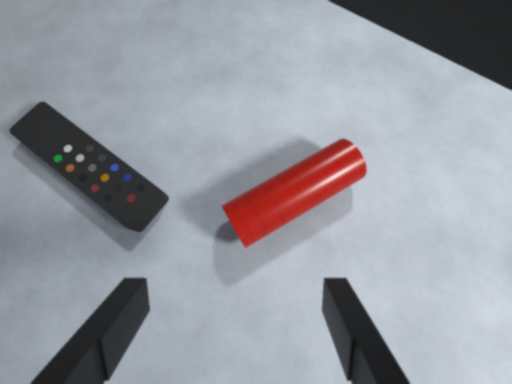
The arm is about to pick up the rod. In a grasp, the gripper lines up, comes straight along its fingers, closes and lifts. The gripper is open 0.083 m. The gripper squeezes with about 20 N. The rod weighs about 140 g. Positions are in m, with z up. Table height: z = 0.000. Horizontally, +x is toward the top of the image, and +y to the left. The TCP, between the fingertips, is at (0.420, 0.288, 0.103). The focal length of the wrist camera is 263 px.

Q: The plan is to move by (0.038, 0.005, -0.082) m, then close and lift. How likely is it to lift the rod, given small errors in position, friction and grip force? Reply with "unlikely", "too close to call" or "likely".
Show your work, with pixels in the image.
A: Open fingertips: (187, 236) and (288, 236)
Their height above the table: 0.021 m
Way in: clear.
The fingers overlap it by 0.016 m from their tips.
They only catch its edge, so the first finger pushes it aside.
Answer: unlikely

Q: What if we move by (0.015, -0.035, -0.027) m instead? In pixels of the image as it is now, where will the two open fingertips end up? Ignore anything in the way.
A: (228, 263) and (368, 263)

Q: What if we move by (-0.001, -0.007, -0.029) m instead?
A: (179, 291) and (321, 291)
